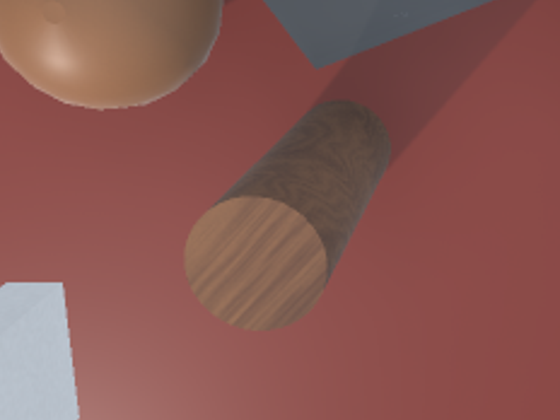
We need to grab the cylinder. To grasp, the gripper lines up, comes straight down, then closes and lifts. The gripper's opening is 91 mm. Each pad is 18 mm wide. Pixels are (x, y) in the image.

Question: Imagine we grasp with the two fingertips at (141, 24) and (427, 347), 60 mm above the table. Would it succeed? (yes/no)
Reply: yes
